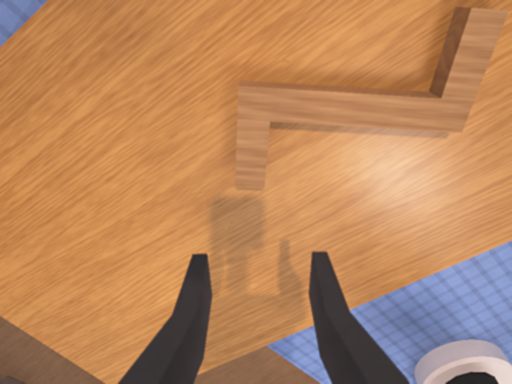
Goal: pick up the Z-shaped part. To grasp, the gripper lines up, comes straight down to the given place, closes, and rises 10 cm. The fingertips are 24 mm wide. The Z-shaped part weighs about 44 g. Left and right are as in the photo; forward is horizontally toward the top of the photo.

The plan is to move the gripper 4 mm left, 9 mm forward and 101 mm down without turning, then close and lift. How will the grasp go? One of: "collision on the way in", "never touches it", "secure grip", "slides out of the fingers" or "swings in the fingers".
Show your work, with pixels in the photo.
Open fingertips: [221, 154] and [283, 153]
Their height above the table: 9 mm
Way in: clear.
The fingers overlap it by 7 mm from their tips.
Width at the pads: 21 mm
Once gripped, the pads press on it head-on.
Weight: about 44 g
Center of mass: [350, 106], 69 mm horizontally from the middle of where it's gripped
The pads can hold that.
Answer: secure grip
